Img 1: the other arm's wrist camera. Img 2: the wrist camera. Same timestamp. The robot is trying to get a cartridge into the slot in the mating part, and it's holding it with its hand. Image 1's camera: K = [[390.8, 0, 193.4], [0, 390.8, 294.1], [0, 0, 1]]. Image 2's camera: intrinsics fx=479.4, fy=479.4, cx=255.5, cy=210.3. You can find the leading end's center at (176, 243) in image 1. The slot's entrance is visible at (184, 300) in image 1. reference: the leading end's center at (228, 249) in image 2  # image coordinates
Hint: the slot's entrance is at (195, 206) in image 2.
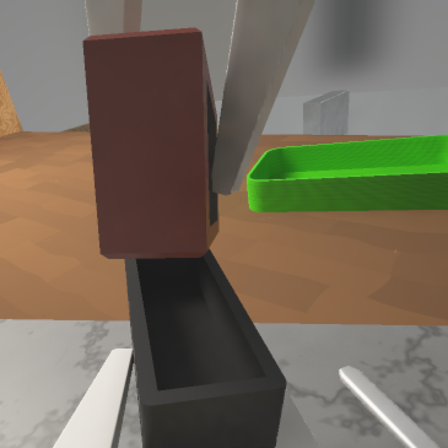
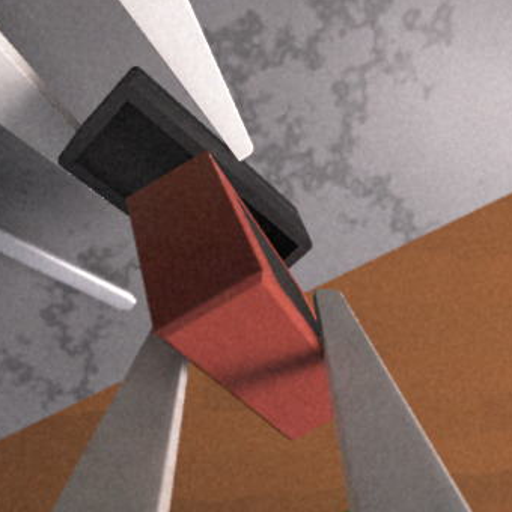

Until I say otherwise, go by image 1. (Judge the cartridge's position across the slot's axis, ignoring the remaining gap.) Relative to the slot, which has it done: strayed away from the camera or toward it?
away

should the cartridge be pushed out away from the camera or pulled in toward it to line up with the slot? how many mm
pulled in toward the camera, 10 mm

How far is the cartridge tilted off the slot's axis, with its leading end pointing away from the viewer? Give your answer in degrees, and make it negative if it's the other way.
-17

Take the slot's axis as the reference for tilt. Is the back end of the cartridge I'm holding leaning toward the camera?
No.

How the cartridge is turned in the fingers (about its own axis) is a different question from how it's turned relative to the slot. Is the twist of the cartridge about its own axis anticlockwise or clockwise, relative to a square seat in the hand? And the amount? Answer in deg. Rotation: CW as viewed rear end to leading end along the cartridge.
Anticlockwise, 24°

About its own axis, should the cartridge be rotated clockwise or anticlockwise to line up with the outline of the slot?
Anticlockwise

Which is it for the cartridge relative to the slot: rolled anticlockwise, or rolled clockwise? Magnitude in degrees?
Clockwise, 17°

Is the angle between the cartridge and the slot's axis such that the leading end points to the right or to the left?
Right
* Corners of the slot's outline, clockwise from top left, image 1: (134, 254), (199, 249), (266, 376), (157, 391)
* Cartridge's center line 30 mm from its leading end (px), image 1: (171, 117)
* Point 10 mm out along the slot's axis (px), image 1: (184, 263)
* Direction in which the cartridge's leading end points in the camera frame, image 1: [0.03, 0.98, 0.22]
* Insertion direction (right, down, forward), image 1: [-0.01, 0.87, 0.50]
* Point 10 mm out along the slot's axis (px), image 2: (195, 224)
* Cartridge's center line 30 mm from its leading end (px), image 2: (268, 347)
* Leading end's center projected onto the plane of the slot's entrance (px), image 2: (225, 229)
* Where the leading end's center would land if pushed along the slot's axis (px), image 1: (176, 280)

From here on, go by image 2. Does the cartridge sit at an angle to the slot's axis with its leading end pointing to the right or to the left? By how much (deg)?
Left, 11°

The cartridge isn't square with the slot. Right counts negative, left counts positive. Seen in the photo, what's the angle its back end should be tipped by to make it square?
11°

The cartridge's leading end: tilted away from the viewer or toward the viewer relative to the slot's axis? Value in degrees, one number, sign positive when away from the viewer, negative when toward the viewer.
-14

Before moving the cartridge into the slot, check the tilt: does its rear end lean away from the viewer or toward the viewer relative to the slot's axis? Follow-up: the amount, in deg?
Away, 14°
